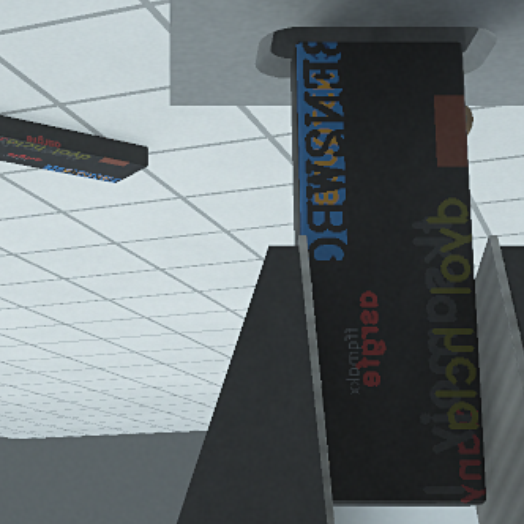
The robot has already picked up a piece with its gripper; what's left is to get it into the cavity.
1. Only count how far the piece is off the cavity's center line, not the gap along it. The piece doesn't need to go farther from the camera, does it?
Yes, it does.
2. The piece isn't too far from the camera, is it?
No, it isn't.
